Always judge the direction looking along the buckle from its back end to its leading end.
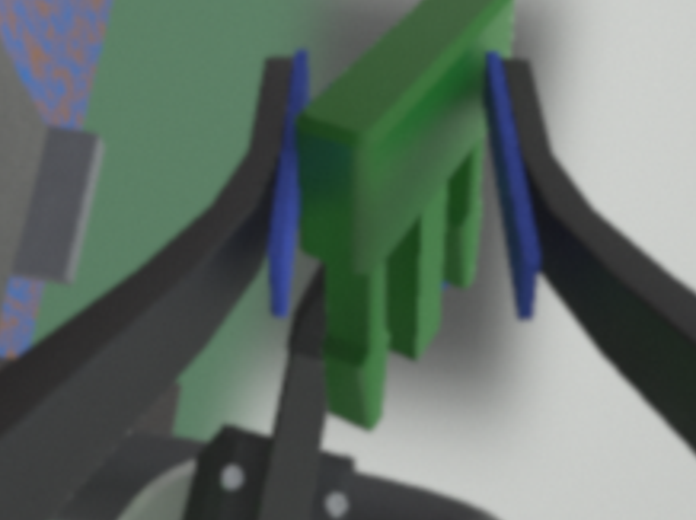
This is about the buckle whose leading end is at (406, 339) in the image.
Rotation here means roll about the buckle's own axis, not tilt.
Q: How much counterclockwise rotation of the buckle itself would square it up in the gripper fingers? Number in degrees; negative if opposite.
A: +28
